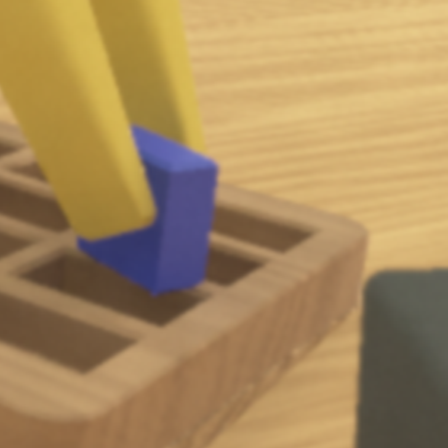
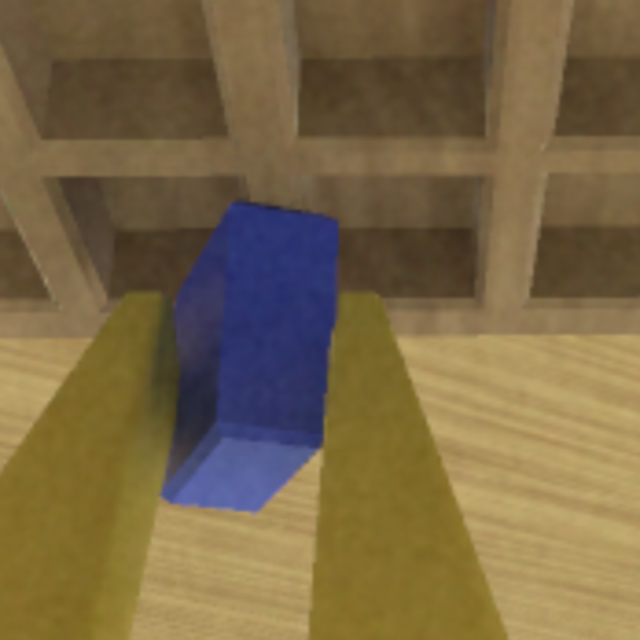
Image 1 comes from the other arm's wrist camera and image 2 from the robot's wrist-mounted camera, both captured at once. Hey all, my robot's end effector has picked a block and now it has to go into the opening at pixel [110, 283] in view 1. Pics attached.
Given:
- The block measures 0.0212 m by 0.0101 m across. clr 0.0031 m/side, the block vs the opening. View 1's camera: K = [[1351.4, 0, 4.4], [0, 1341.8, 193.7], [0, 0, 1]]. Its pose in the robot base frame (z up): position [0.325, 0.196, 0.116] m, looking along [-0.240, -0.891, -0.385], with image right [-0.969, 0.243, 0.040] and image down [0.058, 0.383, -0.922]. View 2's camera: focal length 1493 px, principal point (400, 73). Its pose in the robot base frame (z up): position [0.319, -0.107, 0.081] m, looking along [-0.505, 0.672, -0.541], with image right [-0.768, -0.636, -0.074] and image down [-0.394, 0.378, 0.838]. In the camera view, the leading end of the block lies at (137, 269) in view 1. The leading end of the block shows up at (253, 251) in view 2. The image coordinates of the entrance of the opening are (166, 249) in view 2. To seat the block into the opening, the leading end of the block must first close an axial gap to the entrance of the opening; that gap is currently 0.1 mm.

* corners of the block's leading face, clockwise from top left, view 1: (83, 252), (121, 246), (194, 287), (155, 295)
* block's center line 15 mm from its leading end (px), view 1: (148, 185)
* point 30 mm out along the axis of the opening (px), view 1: (131, 106)
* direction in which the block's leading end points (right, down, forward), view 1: [-0.08, 0.94, 0.33]
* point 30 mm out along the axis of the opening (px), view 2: (137, 566)
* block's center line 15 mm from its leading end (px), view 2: (245, 400)
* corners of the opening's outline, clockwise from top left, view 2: (53, 181), (236, 180), (262, 307), (106, 308)
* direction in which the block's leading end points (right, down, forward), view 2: [0.00, -0.84, 0.54]
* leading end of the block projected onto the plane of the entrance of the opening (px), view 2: (254, 249)
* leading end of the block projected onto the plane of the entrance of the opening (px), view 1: (137, 270)

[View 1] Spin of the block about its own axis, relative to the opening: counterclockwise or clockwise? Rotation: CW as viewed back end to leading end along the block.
clockwise

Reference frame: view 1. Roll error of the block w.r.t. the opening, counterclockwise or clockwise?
clockwise

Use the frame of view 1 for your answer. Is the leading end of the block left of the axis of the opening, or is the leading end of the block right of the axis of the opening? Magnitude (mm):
4.1 mm right

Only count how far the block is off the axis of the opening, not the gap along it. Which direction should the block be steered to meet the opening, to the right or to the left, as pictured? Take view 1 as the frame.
It should be steered to the left.

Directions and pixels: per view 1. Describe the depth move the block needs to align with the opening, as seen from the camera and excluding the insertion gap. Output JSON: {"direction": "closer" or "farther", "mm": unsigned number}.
{"direction": "closer", "mm": 7.4}

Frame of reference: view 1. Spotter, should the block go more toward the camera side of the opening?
Yes

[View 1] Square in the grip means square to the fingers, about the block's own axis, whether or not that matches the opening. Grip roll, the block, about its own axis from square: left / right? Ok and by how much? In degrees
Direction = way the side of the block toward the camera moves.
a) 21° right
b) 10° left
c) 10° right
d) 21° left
d
